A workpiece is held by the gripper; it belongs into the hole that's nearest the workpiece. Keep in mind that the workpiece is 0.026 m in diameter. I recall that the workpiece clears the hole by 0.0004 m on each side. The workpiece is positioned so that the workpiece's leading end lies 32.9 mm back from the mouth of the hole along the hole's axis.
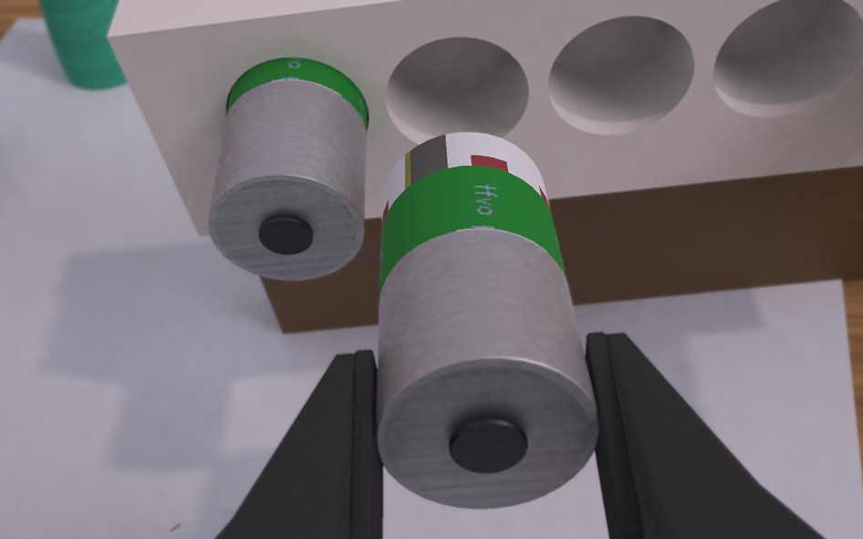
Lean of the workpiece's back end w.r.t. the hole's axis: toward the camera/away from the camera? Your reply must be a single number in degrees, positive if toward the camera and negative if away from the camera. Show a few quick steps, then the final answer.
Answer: Leading end at (463, 203)
50 mm back along its center line: (487, 440)
If it were straight, that would be at (485, 489)
The difference has a component of 40.8 px toward the camera
At about 4.11 px/mm, that's 40.8 / 4.11 = 9.9 mm
Its back end leans asin(9.9 / 50) = 11° that way, so its leading end points away from the camera
So: +11
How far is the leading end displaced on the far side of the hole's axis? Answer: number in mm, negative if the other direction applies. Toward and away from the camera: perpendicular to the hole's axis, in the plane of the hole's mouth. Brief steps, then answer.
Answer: Leading end at (463, 203), hole at (457, 97)
Gap along the axis ≈ 32.9 mm
Pushed straight in, it lands at (454, 75)
Its miss has a component of 22.1 px toward the camera
Scale that way ≈ 4.38 px/mm
Offset = 22.1 / 4.38 = 5.0 mm
So: -5.0
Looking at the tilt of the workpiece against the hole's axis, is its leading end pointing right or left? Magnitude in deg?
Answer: left, 1°
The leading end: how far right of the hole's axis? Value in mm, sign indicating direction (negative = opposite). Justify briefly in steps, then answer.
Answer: Leading end at (463, 203), hole at (457, 97)
Gap along the axis ≈ 32.9 mm
Pushed straight in, it lands at (454, 75)
Its miss has a component of 1.3 px left
Scale that way ≈ 5.42 px/mm
Offset = 1.3 / 5.42 = 0.2 mm
So: -0.2
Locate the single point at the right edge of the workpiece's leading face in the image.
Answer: (545, 196)
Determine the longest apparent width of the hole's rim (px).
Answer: 143 px
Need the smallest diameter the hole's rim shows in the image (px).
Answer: 114 px
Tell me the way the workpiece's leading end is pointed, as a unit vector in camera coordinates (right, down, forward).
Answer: [-0.03, -0.61, 0.79]
